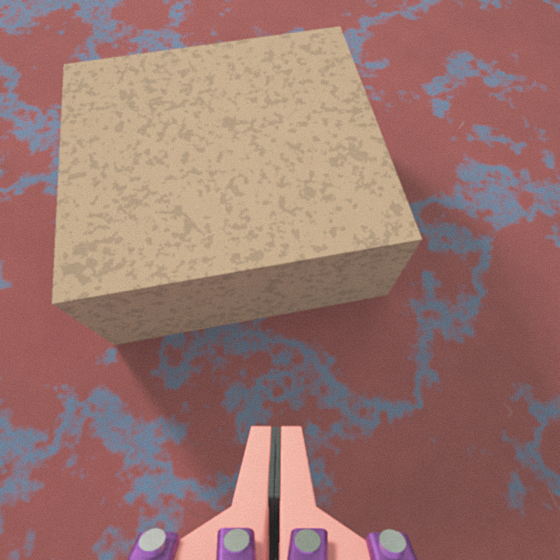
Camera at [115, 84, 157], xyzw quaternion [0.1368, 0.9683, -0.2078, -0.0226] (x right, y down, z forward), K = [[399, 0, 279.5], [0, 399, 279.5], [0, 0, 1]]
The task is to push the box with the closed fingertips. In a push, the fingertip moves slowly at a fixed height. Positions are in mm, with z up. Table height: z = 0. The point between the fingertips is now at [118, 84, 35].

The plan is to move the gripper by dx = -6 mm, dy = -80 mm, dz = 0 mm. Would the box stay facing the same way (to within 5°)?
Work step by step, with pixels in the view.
The push goes from [276, 462] to [233, 222].
In the view, it goes mostly up.
The center of mass is at [229, 182]. Projected to the push's height, it's at [225, 163].
The push's line passes through the center of mass.
Pushing up, through the center of mass, slides it with almost no turn.
Answer: Yes

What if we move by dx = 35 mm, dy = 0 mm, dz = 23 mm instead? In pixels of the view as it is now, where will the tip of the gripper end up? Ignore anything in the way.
[116, 512]

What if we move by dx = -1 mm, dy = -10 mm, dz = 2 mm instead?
[271, 423]

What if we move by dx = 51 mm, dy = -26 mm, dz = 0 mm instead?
[83, 420]

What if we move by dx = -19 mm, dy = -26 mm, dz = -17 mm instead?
[309, 366]

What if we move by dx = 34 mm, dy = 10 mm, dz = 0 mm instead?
[160, 544]
